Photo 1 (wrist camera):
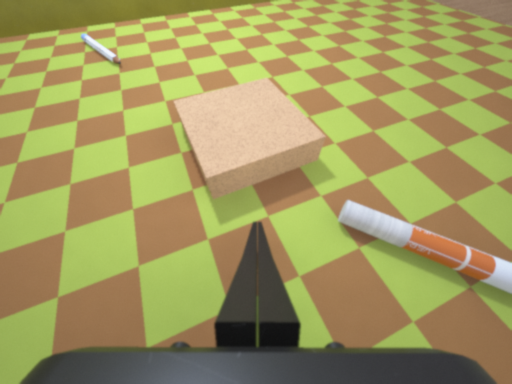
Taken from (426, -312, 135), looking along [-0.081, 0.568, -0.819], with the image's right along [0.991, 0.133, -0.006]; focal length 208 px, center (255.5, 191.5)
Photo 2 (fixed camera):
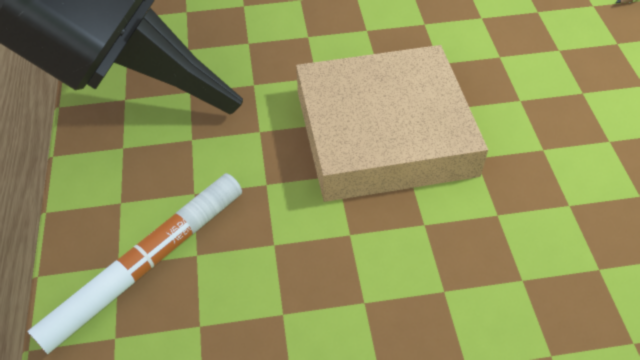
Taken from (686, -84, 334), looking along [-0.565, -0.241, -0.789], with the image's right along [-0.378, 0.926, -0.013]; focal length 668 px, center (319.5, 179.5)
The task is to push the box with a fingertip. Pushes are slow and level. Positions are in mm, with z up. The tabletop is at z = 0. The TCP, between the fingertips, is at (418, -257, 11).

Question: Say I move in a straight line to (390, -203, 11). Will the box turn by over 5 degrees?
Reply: Yes.

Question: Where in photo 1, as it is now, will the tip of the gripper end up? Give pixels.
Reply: (230, 164)

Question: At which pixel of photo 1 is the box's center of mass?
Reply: (244, 129)
